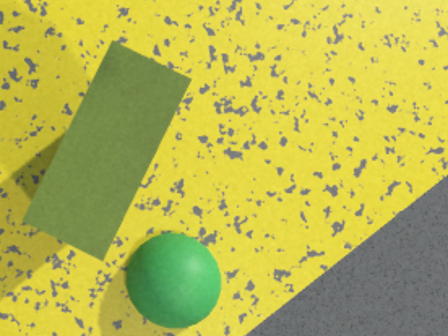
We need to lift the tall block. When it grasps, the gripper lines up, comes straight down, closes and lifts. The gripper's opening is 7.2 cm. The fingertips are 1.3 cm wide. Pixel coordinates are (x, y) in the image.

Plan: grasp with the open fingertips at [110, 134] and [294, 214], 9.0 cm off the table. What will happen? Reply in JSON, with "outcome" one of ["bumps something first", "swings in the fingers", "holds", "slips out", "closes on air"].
{"outcome": "bumps something first"}
